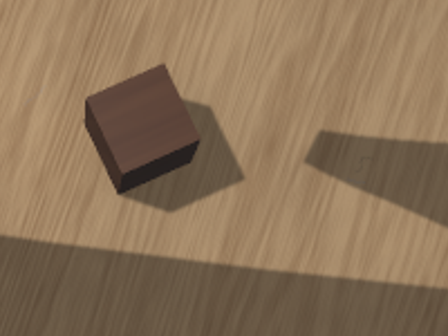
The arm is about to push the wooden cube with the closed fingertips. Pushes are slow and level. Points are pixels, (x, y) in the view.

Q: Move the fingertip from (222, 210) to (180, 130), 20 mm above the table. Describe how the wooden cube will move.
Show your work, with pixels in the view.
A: In the view, it goes mostly up.
The center of mass is at (140, 131).
The push's line passes right of the center of mass.
Pushing up, right of the center of mass, turns it counterclockwise.
Answer: It slides, and turns counterclockwise by about 35° (seen from above).
